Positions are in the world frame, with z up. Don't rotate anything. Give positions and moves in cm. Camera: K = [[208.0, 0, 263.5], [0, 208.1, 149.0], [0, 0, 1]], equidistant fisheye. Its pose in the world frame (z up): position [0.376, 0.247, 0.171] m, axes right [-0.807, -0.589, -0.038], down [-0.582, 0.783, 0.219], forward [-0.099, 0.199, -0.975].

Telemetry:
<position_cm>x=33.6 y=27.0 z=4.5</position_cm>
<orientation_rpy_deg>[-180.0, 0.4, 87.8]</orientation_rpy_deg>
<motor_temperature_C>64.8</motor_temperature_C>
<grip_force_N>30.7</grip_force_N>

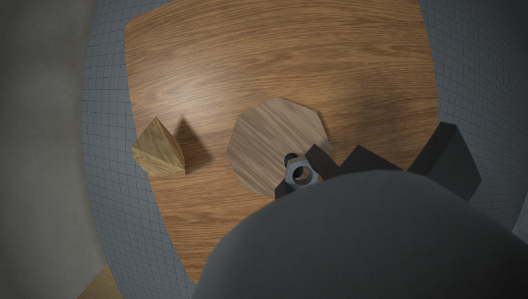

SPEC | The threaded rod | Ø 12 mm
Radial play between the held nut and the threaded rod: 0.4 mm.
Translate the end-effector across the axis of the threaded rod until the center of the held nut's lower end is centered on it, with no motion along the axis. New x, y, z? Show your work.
Now at x=33.6 y=27.0 z=4.5
Move by x=0.2 y=0.2 z=0.0
x: 33.6 + 0.2 = 33.8
y: 27.0 + 0.2 = 27.2
z: 4.5 + 0.0 = 4.5
=> x=33.8 y=27.2 z=4.5
